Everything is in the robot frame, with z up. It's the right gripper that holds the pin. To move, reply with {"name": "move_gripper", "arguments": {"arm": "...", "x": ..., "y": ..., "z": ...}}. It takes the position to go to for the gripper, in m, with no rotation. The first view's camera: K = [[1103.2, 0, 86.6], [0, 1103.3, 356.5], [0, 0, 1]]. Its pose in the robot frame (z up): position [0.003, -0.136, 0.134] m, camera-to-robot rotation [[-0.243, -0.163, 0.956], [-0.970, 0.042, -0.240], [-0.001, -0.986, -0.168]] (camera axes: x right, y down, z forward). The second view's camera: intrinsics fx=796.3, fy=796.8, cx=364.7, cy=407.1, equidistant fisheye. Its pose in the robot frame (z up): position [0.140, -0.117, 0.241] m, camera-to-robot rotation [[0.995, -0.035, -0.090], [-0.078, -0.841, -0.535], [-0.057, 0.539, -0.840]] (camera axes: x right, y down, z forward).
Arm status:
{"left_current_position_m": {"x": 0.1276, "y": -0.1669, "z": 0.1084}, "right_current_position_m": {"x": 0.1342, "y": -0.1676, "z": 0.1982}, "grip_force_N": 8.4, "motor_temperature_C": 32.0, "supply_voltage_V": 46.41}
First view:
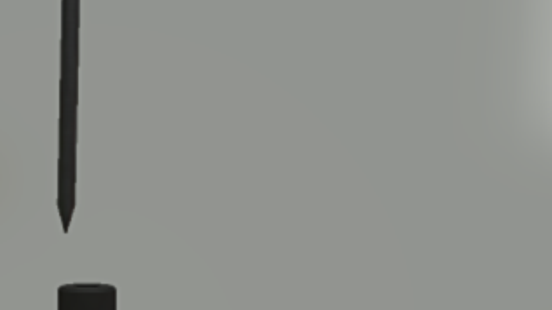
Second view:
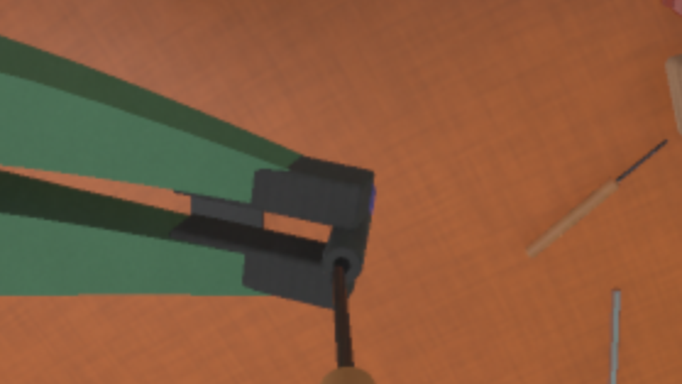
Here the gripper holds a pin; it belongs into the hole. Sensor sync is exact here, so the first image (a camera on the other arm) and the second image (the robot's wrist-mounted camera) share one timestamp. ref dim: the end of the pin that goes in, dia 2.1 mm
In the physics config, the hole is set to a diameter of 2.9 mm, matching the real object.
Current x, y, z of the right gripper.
{"x": 0.1342, "y": -0.1676, "z": 0.1982}

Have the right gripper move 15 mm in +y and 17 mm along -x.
{"name": "move_gripper", "arguments": {"arm": "right", "x": 0.1172, "y": -0.1526, "z": 0.1982}}
